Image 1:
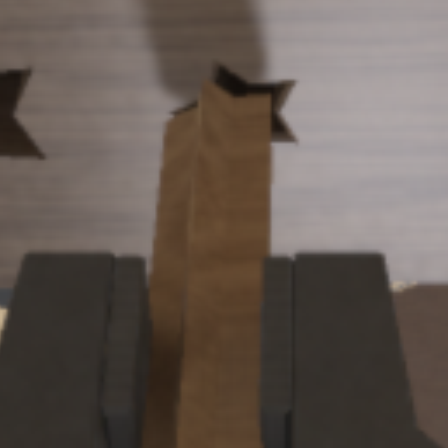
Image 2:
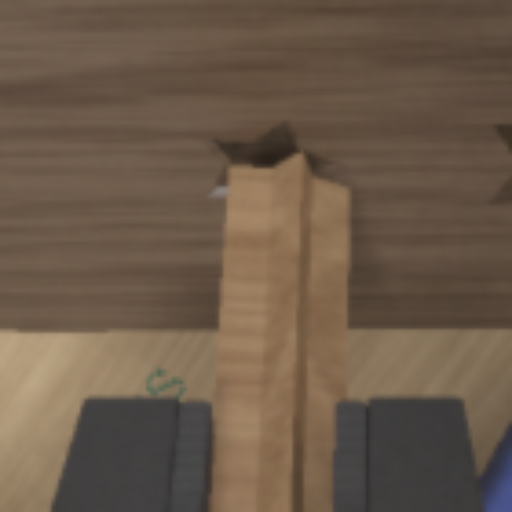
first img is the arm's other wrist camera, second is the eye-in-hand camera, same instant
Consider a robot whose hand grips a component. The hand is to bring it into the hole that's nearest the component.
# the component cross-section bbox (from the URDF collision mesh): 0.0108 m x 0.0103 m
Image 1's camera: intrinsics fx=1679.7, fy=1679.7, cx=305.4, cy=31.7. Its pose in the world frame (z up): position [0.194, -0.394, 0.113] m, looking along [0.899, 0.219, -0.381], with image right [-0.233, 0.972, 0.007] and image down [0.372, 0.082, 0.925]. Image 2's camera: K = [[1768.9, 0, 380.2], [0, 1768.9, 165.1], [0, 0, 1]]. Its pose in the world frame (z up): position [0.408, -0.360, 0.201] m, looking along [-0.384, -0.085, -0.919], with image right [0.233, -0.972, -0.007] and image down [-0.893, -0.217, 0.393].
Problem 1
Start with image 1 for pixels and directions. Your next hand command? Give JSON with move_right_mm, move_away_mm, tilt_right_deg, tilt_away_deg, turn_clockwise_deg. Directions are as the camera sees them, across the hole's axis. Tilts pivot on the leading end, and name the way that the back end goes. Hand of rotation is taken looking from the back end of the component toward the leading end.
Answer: {"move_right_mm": 1.5, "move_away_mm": 0.5, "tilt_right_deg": 0, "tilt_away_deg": 0, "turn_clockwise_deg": -1}
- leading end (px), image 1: (224, 120)
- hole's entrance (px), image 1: (240, 112)
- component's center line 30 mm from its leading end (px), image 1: (210, 361)
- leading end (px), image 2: (284, 189)
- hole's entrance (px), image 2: (268, 167)
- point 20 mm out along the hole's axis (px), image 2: (259, 362)
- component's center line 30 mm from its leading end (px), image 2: (271, 499)
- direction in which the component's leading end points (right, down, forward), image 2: [0.00, -0.79, 0.61]
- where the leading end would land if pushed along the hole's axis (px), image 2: (285, 171)
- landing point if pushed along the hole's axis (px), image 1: (225, 107)
